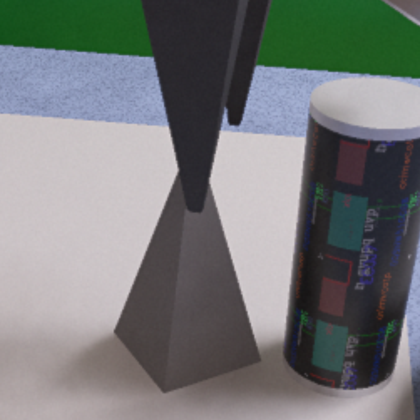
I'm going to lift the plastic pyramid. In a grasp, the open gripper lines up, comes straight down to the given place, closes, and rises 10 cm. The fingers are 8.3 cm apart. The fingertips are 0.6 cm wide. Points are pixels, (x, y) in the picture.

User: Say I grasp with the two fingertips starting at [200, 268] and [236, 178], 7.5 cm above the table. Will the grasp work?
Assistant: No.
